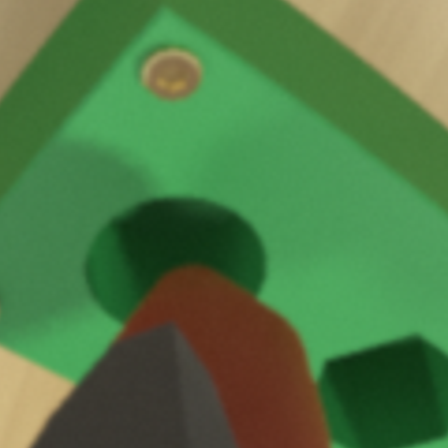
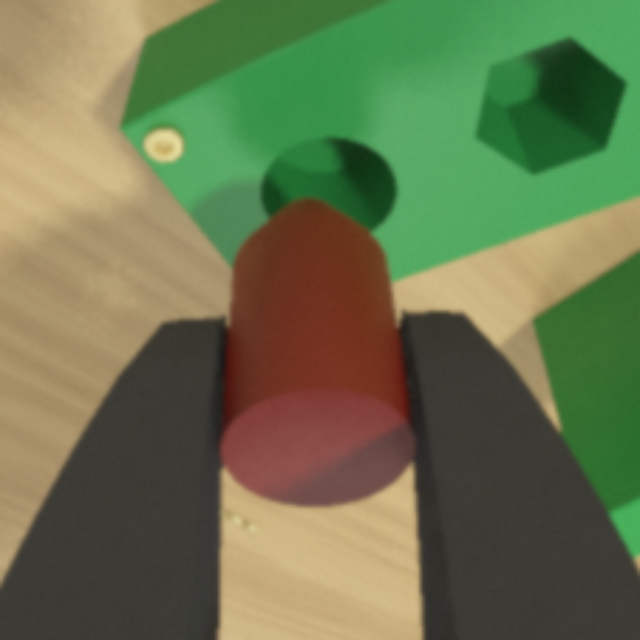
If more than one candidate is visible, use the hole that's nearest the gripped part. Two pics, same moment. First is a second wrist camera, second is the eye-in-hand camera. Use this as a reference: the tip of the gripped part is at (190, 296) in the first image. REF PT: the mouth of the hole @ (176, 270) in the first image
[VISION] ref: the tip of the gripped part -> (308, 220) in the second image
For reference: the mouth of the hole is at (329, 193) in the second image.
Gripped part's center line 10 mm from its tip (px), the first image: (200, 353)
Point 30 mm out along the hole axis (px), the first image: (186, 445)
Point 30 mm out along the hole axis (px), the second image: (338, 321)
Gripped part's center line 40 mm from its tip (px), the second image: (316, 415)
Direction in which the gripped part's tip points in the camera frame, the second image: [0.03, -0.73, 0.68]
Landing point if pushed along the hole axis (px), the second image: (306, 179)
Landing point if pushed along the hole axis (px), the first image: (186, 239)

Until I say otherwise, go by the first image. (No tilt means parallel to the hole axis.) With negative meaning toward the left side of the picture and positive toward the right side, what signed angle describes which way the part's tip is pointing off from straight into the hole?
-3°

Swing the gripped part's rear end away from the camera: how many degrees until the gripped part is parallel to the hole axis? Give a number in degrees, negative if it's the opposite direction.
1

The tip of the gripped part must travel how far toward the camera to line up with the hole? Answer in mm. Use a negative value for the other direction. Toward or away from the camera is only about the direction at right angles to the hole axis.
-4.8
